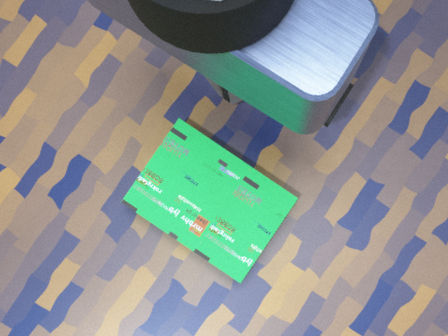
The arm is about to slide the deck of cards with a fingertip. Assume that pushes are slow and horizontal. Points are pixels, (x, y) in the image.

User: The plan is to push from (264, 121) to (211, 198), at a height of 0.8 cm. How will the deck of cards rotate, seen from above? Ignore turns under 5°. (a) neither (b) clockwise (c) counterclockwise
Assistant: a
